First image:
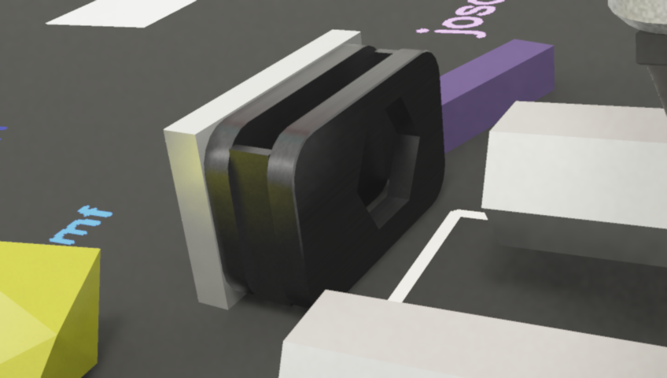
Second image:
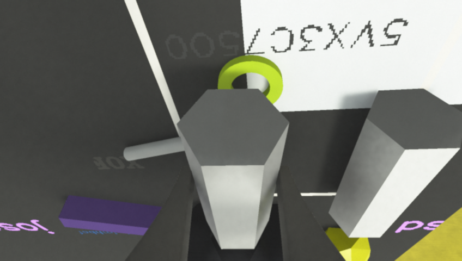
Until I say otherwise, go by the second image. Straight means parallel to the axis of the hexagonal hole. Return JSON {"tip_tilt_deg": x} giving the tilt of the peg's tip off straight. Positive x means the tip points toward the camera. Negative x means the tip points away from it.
{"tip_tilt_deg": -2.5}

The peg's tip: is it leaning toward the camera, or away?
away

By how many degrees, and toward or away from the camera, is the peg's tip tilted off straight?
2.5 degrees, away from the camera.

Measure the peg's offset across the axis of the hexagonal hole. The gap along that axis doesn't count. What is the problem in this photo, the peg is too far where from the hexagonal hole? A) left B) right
B

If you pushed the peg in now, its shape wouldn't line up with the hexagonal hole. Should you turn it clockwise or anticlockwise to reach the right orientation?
Turn it clockwise.

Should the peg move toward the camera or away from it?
away

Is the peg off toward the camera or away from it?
toward

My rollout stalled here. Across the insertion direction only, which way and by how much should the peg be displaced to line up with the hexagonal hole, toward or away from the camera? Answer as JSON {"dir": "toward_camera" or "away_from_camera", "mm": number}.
{"dir": "away_from_camera", "mm": 2.6}
